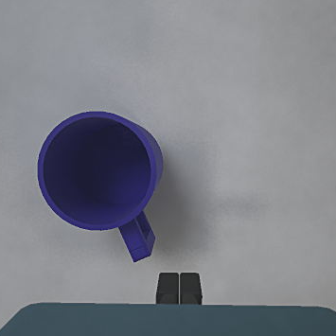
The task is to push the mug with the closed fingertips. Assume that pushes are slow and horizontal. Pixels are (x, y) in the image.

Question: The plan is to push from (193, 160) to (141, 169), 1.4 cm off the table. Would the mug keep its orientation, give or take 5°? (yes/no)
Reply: yes

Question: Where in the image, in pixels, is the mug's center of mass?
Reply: (115, 174)

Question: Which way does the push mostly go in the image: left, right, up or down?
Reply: left
